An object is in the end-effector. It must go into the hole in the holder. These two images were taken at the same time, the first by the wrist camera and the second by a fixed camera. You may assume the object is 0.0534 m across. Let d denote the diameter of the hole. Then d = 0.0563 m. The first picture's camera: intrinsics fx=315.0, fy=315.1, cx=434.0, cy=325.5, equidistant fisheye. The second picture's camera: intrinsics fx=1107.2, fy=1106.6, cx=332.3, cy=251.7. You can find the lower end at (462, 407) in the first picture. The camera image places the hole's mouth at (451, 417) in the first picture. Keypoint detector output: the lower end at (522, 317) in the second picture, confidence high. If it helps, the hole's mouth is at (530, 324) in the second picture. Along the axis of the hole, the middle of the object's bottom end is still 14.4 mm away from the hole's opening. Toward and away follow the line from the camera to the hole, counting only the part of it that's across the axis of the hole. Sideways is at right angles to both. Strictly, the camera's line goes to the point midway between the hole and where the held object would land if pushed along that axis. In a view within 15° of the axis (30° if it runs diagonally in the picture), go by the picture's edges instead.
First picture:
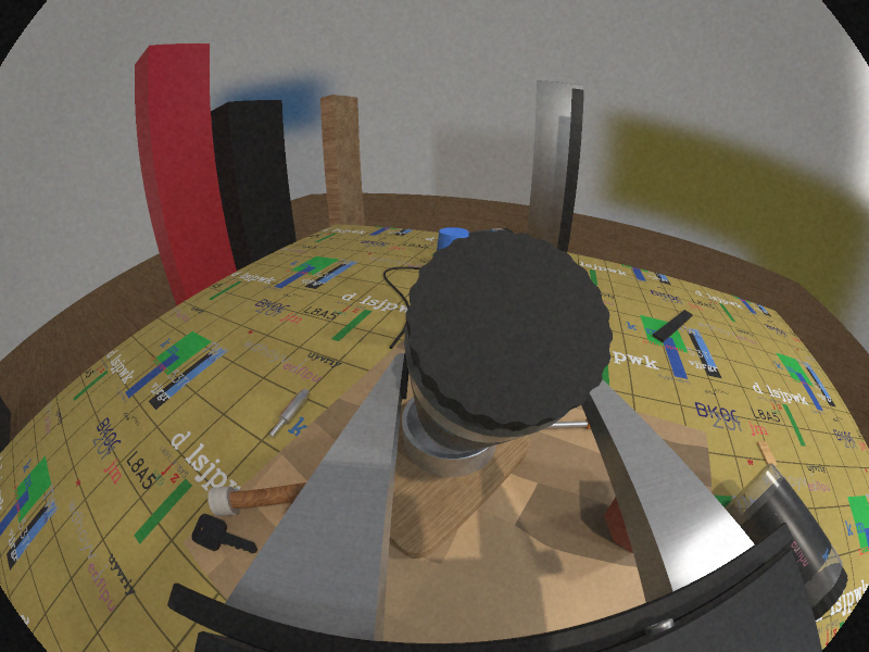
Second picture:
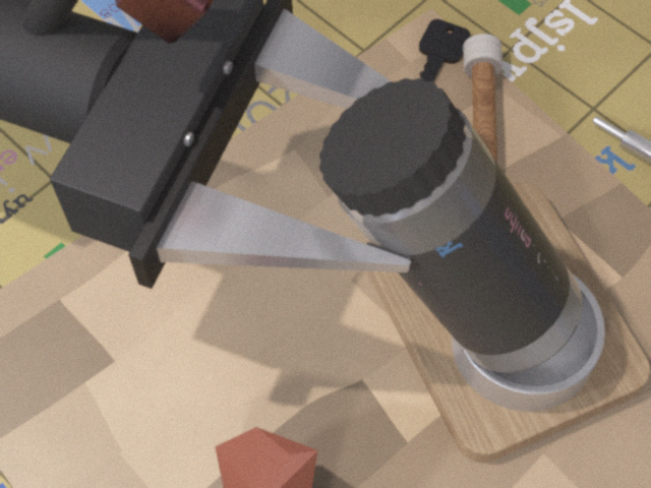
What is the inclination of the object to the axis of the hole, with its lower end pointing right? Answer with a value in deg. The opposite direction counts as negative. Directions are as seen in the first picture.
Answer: -4
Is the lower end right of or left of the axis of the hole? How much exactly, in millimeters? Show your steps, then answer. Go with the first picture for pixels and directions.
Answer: Lower end at (462, 407), hole at (451, 417)
Gap along the axis ≈ 14.4 mm
Pushed straight in, it lands at (461, 422)
Its miss has a component of 9.8 px right
Scale that way ≈ 1.61 px/mm
Offset = 9.8 / 1.61 = 6.1 mm
Final answer: right, 6.1 mm
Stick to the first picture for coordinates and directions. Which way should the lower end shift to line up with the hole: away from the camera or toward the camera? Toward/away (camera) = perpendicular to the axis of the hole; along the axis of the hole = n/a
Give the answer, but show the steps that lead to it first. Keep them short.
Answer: The first picture: lower end at (462, 407), hole at (451, 417)
The second picture: lower end at (522, 317), hole at (530, 324)
Let g be the gap along the axis, d the offset away from the first picture's camera, and s the offset to the right in the first picture
s ≈ 6.1 mm
In the first picture it looks 6.4 mm out along the axis: 0.65 g + 0.76 d - 0.02 s = 6.4
In the second picture it looks -4.2 mm across the axis (right is positive): 1.0 d - 0.07 s = -4.2
Solving: g = 14.4 mm, d = -3.8 mm
Final answer: away
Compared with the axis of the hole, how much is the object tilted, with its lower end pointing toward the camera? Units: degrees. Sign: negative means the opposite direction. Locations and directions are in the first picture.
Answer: -32
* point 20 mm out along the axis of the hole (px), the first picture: (453, 395)
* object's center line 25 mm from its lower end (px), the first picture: (467, 398)
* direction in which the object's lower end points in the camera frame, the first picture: [-0.02, 0.42, 0.91]
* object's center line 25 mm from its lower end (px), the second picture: (497, 285)
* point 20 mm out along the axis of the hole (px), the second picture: (538, 303)
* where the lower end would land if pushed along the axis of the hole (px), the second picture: (516, 332)
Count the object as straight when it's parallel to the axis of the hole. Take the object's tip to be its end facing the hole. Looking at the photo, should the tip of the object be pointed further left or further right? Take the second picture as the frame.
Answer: It should be pointed further left.
